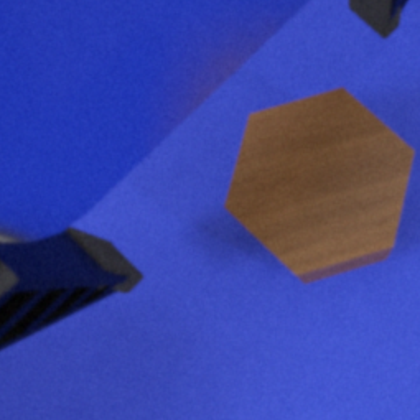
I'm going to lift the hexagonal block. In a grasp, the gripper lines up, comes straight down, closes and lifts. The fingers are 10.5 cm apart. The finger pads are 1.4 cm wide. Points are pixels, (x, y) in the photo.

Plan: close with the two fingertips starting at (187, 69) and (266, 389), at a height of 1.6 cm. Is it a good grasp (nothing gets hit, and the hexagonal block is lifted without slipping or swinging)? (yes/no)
no
